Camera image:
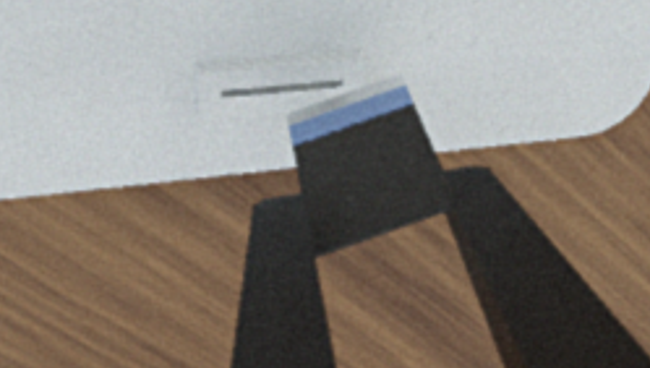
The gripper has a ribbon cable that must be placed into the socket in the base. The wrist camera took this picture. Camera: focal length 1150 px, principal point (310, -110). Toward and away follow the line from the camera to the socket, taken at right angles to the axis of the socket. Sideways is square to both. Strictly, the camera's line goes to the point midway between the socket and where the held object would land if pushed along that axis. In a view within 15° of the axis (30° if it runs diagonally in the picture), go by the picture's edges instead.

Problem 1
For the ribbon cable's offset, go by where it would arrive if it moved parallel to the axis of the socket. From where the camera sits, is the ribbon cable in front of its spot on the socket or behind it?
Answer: behind
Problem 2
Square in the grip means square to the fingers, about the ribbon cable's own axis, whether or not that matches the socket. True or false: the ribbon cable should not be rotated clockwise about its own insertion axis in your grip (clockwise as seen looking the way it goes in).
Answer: False
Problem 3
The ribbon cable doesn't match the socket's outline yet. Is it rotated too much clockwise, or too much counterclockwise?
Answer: It's rotated too much counterclockwise.
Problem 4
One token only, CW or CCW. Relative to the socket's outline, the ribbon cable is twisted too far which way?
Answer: CCW
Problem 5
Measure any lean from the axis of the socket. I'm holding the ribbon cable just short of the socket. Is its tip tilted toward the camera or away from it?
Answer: Away from the camera.
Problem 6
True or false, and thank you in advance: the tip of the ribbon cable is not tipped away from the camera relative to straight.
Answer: False
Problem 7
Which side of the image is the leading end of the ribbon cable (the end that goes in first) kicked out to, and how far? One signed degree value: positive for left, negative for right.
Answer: -5.0°
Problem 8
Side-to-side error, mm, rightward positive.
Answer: 8.0 mm
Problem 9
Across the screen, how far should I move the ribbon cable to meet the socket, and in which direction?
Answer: 8.0 mm to the left
